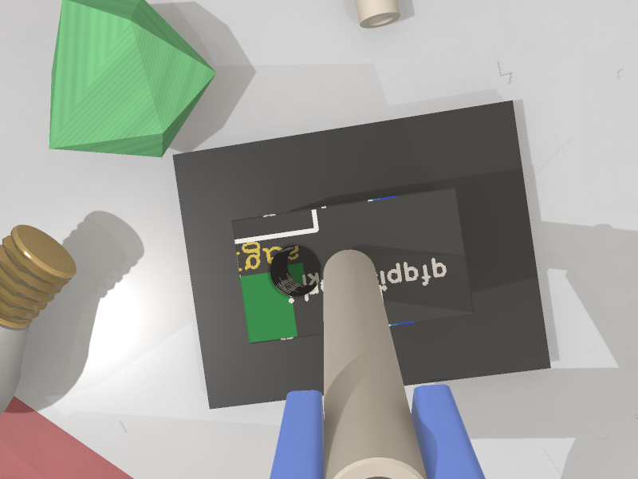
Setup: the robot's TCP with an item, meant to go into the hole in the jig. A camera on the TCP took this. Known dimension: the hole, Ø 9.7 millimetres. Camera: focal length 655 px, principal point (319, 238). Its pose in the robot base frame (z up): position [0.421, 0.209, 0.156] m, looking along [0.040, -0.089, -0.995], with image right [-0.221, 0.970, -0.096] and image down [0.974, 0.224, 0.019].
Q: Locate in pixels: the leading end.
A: (349, 274)

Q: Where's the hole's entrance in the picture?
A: (295, 270)

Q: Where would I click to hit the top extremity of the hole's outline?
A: (295, 245)

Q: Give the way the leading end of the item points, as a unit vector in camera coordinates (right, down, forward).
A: [0.00, -0.27, 0.96]

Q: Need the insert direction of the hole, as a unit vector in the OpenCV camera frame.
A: [0.10, -0.02, 1.00]

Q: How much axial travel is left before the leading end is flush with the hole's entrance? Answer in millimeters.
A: Unclear from nearly end-on: about 0 to 13 mm. A look from the side would help.

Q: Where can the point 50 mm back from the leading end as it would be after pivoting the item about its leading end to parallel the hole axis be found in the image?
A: (325, 310)

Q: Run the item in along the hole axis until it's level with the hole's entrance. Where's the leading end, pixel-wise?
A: (350, 273)

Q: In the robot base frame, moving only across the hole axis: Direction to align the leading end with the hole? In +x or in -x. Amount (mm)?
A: +x, 1.9 mm

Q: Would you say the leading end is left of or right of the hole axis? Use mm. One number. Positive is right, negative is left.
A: 10.3

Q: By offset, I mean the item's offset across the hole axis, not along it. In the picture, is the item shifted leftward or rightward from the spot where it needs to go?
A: It's shifted rightward.

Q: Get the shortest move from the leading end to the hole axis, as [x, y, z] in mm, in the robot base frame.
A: [1.9, -10.1, 0.0]

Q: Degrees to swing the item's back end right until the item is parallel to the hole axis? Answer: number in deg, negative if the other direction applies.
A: -5

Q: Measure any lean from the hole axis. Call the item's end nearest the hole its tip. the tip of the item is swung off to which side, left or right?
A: left

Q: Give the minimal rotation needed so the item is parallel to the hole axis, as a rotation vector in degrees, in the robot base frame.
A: [8, -13, 0]

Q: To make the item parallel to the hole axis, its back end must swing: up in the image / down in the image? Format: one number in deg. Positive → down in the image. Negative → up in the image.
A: -14

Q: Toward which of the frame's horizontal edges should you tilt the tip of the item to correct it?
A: Toward the bottom edge

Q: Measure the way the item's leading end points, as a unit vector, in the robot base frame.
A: [-0.22, -0.14, -0.96]

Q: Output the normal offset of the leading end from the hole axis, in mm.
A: 10.3 mm
